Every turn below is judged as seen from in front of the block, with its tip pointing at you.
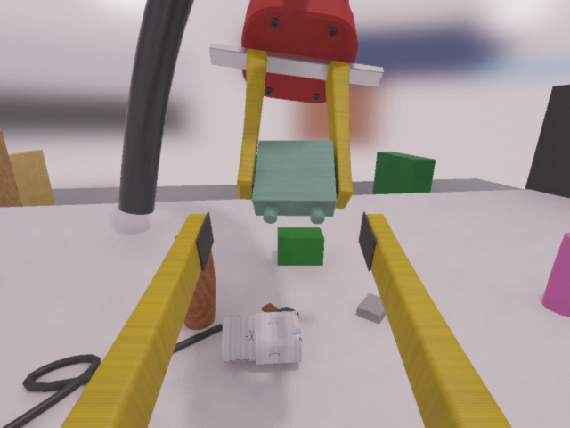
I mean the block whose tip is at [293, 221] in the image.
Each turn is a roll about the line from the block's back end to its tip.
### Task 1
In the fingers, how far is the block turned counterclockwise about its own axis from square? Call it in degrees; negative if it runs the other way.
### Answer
9
